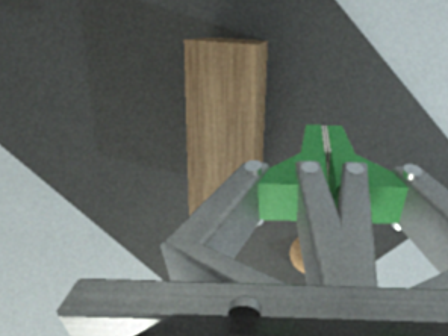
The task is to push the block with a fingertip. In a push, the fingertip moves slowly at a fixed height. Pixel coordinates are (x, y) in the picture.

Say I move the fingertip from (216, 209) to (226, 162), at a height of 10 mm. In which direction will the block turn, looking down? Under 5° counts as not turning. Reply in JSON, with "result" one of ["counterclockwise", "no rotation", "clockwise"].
{"result": "no rotation"}
